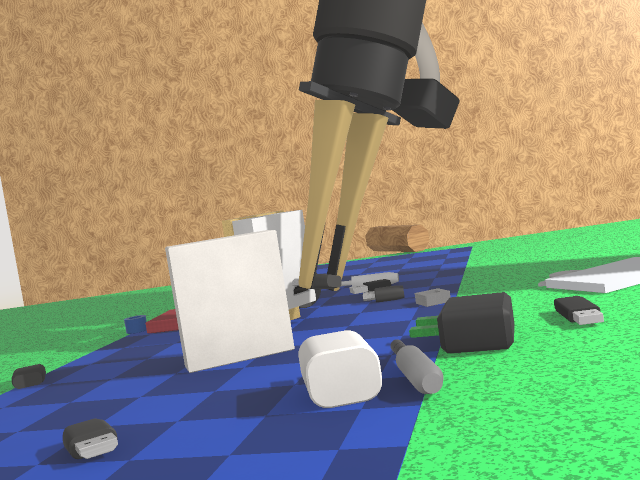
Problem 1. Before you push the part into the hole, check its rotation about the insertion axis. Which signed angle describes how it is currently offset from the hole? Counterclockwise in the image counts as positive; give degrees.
-15.4°
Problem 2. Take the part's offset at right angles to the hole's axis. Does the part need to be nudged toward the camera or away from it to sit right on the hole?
Away from it
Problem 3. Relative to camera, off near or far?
Near
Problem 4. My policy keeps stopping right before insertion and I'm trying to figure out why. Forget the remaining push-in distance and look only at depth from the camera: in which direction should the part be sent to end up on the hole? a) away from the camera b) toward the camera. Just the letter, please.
a
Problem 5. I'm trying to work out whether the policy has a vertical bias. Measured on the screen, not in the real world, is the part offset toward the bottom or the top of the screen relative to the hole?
Top
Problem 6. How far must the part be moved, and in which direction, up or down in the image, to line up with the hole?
4.2 mm down
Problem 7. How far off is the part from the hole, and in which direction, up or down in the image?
4.2 mm up
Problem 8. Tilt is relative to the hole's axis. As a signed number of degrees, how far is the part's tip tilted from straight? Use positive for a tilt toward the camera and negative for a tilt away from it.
+3.7°
